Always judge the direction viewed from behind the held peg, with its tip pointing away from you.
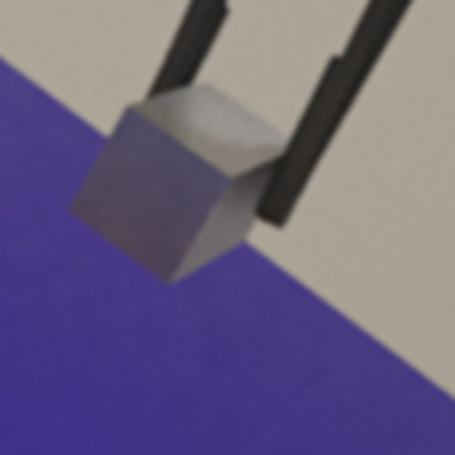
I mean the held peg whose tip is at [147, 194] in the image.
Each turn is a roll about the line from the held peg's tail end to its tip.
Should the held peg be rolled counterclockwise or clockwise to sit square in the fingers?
clockwise
